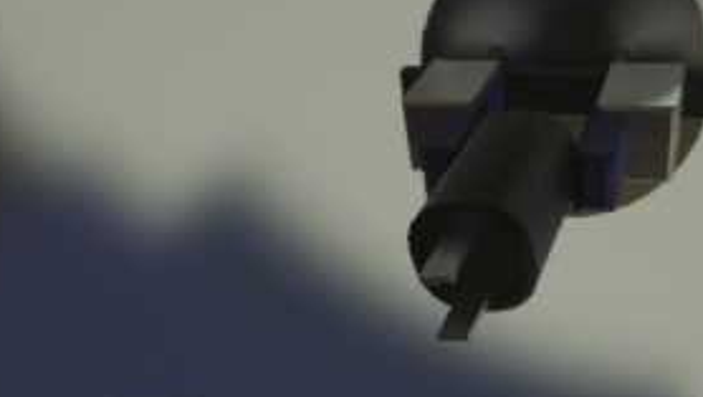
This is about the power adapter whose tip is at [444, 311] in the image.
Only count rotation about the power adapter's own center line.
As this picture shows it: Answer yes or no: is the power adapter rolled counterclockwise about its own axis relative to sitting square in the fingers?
Yes
